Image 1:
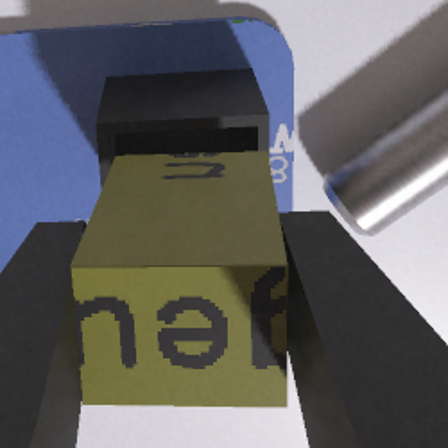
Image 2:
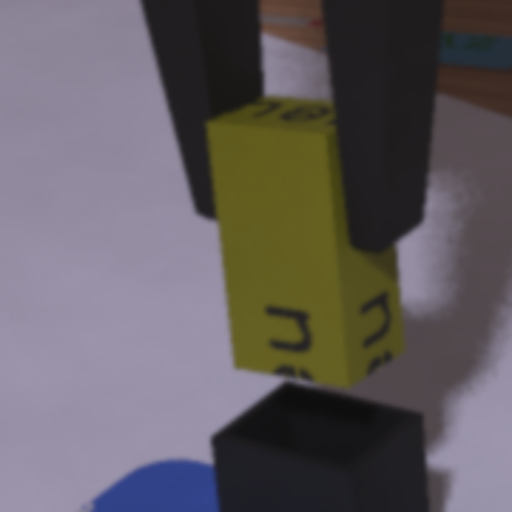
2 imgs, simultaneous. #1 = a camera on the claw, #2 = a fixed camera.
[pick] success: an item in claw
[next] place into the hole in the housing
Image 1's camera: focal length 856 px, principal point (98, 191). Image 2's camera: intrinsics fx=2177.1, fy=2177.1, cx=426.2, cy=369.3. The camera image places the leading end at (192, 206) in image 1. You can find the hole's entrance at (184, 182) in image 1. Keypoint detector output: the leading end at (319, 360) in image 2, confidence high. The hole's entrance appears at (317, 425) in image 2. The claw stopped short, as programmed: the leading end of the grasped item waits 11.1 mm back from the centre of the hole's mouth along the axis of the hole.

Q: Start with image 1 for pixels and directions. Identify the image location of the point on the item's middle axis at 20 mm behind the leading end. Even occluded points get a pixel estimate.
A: (187, 262)
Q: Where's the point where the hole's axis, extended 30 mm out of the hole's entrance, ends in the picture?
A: (190, 276)
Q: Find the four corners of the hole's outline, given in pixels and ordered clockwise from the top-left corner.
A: (108, 133), (257, 126), (258, 229), (116, 235)
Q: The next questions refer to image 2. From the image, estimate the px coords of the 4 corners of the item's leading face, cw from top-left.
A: (233, 369), (292, 333), (405, 352), (348, 389)
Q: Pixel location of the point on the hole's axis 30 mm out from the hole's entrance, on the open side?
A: (301, 248)
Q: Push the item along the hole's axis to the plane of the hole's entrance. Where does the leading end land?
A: (325, 423)
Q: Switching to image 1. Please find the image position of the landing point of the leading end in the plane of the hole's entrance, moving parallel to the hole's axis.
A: (190, 177)
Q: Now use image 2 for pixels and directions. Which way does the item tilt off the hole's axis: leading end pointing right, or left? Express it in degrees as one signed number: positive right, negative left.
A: 0.4
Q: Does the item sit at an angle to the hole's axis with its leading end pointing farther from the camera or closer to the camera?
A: closer
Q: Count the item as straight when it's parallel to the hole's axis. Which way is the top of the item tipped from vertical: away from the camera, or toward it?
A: away
